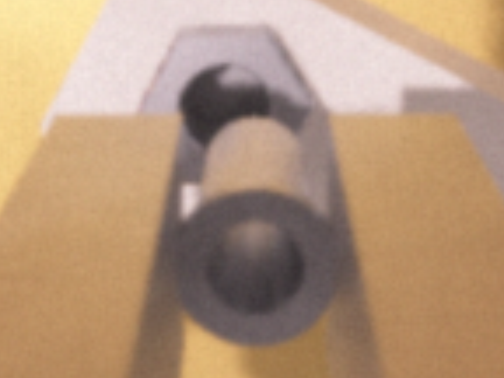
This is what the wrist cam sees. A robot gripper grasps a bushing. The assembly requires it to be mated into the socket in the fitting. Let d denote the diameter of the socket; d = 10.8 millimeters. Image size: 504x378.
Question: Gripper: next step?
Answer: Shift the bushing 3.7 mm to the left. Then guide it straight in.
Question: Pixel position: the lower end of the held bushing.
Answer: (255, 165)
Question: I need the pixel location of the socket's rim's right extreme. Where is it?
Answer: (271, 114)
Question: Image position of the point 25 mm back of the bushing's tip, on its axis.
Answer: (255, 263)
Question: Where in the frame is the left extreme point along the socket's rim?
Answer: (180, 107)
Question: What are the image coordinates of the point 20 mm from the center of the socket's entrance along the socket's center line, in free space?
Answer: (219, 165)
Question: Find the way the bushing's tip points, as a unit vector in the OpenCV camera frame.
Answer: [0.00, -0.17, 0.99]
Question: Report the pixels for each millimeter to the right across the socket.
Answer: 8.5
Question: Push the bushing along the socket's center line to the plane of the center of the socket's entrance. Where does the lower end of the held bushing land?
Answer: (256, 115)
